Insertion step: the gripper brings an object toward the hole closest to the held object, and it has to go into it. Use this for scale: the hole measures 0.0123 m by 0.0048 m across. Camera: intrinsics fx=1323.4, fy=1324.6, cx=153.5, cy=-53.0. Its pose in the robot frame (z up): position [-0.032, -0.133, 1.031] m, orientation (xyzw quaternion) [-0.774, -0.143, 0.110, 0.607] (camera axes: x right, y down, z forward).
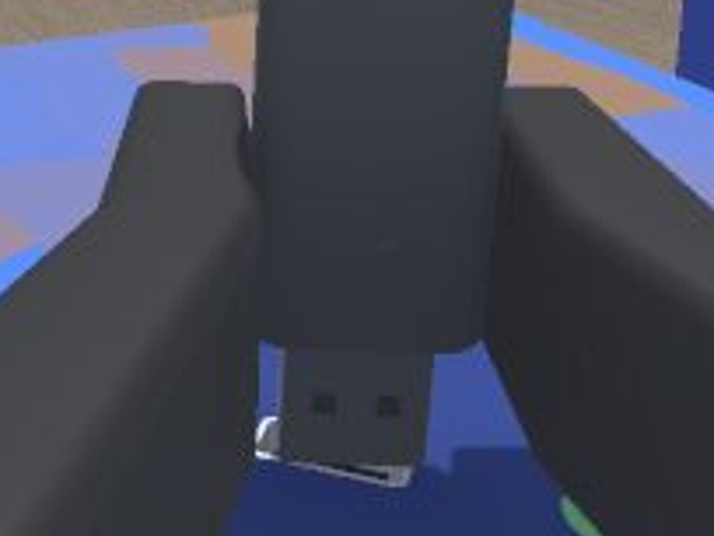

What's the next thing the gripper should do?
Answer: Turn the object 19.9° clockwise, as seen from its tail end. Move the object 1.3 mm to the left. Then push it straight in.
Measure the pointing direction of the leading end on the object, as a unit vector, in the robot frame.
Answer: [-0.03, -0.01, -1.00]
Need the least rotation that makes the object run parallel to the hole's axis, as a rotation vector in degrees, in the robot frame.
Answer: [1, -1, 0]
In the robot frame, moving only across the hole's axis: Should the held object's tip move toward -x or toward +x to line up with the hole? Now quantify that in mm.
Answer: -x, 1.3 mm
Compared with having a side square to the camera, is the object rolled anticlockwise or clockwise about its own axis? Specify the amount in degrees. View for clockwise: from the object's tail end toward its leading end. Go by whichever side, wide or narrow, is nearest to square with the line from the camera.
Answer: anticlockwise, 9.8°
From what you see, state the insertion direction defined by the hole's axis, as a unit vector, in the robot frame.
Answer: [0.00, 0.00, -1.00]
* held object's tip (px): (348, 450)
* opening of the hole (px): (332, 451)
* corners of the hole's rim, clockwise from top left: (269, 420), (410, 451), (400, 484), (254, 451)
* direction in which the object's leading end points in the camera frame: [-0.03, 0.97, 0.24]
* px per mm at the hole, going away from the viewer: 7.1
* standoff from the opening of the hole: 0.3 mm
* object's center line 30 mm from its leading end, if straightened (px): (363, 113)
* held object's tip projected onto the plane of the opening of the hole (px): (348, 453)
